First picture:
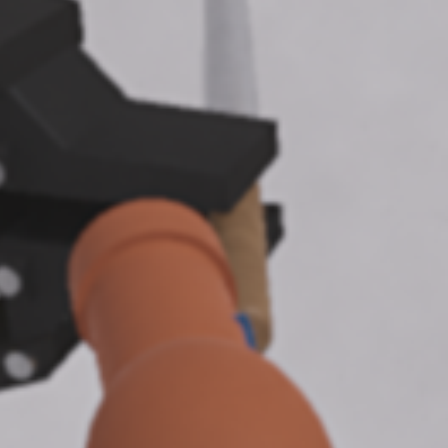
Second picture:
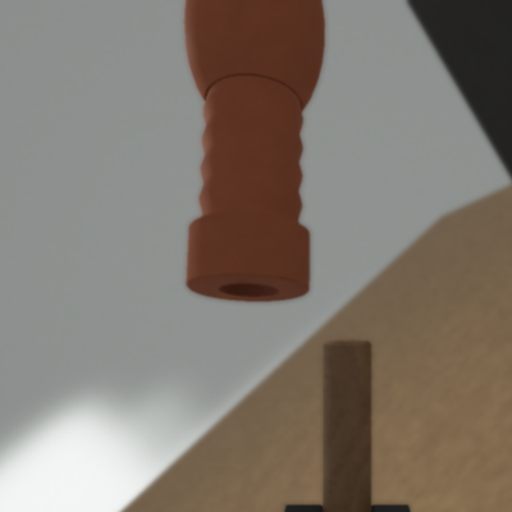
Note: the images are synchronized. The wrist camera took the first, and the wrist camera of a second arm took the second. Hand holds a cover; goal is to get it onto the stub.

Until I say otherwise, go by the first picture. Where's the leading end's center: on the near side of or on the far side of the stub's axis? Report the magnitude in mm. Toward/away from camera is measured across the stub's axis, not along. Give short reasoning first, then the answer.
The first picture: leading end at [146, 269], stub at [241, 336]
The second picture: leading end at [249, 290], stub at [347, 340]
Let g be the gap along the axis, d the offset away from the first picture's camera, and s the offset to the right in the first picture
s ≈ -11.3 mm
In the first picture it looks -8.2 mm out along the axis: 0.51 g + 0.86 d + 0.06 s = -8.2
In the second picture it looks 7.2 mm out along the axis: 1.0 g + 0.05 s = 7.2
Solving: g = 7.8 mm, d = -13.4 mm
Final answer: Near side, 13.4 mm

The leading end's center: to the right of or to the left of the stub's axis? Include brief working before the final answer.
Leading end at [146, 269], stub at [241, 336]
Gap along the axis ≈ 7.7 mm
Pushed straight on, it lands at [149, 239]
Its miss has a component of 93.2 px left
Scale that way ≈ 8.24 px/mm
Offset = 93.2 / 8.24 = 11.3 mm
Final answer: Left

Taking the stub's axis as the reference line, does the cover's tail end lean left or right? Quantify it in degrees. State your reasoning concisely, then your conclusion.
Leading end at [146, 269]
30 mm back along its center line: [188, 410]
If it were straight, that would be at [133, 417]
The difference has a component of 55.6 px right
At about 10.76 px/mm, that's 55.6 / 10.76 = 5.2 mm
Its tail end leans asin(5.2 / 30) = 10° that way, so its leading end points left
Final answer: Right, 10 degrees

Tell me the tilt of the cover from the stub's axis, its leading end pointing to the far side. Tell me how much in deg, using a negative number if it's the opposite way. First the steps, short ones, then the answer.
If it were straight, the cover would be seen about 28° from end-on
It's seen about 27° from end-on
Its tail end leans 28 - 27 = 1° to the near side, so its leading end points to the far side
Final answer: 1
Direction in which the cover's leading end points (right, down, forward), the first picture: [-0.24, -0.35, 0.91]
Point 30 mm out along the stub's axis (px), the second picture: [347, 157]
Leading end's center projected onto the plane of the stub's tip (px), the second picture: [249, 343]
